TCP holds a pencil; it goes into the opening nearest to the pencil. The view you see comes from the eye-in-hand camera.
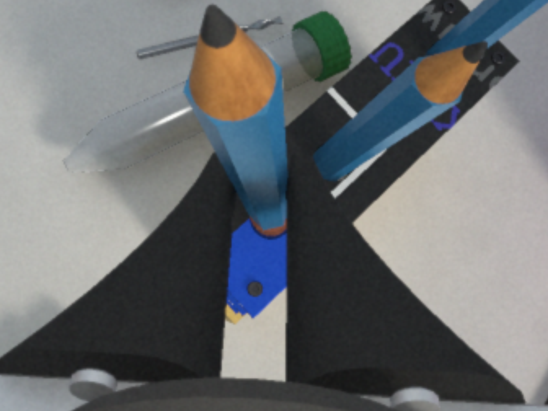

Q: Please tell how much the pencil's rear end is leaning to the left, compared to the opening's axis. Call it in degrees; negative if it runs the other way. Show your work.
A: Leading end at (271,217)
50 mm back along its center line: (260,179)
If it were straight, that would be at (319,183)
The difference has a component of 57.8 px to the left
At about 5.17 px/mm, that's 57.8 / 5.17 = 11.2 mm
Its rear end leans asin(11.2 / 50) = 13° that way, so its leading end points to the right
Answer: +13
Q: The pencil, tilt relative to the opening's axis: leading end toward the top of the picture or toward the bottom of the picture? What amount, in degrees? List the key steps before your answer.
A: Leading end at (271,217)
50 mm back along its center line: (260,179)
If it were straight, that would be at (319,183)
The difference has a component of 3.4 px toward the top of the picture
At about 5.18 px/mm, that's 3.4 / 5.18 = 0.7 mm
Its rear end leans asin(0.7 / 50) = 1° that way, so its leading end points toward the bottom of the picture
Answer: Down, 1°
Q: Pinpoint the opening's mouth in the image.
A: (270,218)
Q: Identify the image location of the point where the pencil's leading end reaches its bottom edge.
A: (271,232)
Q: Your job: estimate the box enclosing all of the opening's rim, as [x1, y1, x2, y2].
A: [249, 197, 291, 239]
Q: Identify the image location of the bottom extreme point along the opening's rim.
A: (270,239)
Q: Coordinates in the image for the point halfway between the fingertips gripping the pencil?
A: (261,172)
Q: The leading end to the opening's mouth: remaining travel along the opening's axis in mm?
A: Can't tell exactly when looking along the axis: probably 0 to 10 mm. A look from the side would settle it.
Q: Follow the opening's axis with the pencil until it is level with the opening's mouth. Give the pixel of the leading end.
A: (270,217)
